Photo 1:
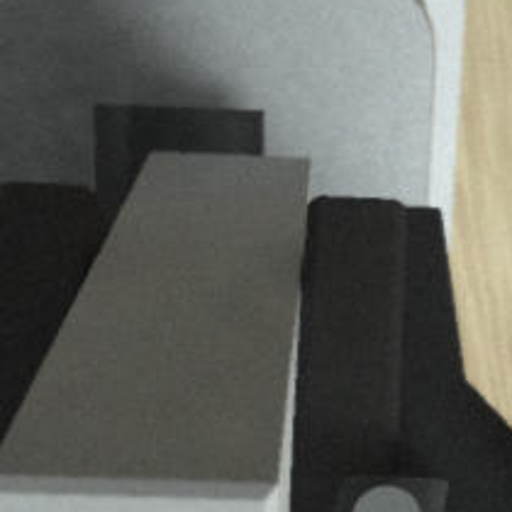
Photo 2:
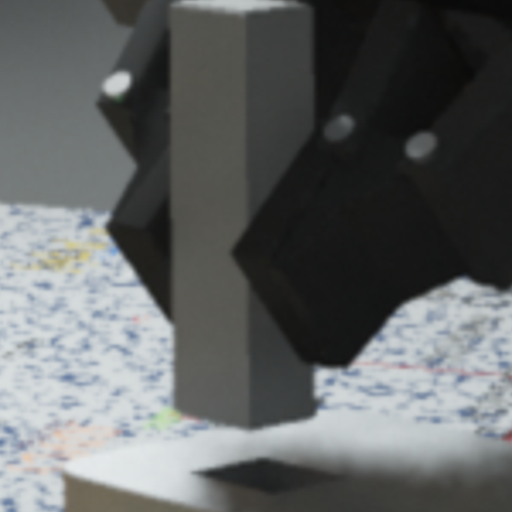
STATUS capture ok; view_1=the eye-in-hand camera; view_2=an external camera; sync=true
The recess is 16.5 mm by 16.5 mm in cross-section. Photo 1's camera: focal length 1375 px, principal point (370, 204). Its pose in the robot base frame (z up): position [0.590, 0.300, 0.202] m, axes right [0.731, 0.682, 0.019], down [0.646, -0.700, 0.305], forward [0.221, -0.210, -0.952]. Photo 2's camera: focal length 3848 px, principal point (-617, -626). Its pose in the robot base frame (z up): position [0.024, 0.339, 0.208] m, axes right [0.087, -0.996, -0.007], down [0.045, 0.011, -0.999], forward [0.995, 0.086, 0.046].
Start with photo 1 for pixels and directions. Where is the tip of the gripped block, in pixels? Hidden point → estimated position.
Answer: (231, 228)

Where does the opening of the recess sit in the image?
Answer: (179, 188)

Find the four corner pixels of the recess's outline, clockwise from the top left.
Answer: (93, 103), (264, 110), (261, 269), (96, 264)

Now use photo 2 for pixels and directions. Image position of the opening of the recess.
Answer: (267, 475)

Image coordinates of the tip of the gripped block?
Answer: (244, 417)

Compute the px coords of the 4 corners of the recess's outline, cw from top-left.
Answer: (186, 472), (262, 456), (349, 477), (273, 494)

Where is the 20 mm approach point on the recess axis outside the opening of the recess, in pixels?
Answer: (265, 337)

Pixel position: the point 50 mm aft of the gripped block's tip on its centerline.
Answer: (241, 78)

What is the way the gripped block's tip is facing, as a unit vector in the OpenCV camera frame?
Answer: [0.00, 1.00, -0.04]

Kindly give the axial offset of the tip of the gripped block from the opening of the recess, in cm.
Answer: 0.72 cm

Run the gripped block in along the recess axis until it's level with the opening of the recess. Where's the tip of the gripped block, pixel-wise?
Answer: (245, 466)

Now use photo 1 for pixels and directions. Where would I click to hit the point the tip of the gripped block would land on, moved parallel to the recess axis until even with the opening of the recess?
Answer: (236, 205)

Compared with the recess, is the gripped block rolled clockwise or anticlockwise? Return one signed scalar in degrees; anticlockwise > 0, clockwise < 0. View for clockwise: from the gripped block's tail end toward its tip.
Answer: 0.1

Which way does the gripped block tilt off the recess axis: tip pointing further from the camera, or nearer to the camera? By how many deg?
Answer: Nearer, 0.3 degrees

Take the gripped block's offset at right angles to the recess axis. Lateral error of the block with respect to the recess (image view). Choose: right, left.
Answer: Right

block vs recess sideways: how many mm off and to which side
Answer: 5.9 mm, right

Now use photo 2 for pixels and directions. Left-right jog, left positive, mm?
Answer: -3.2 mm

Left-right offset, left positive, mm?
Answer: 3.2 mm
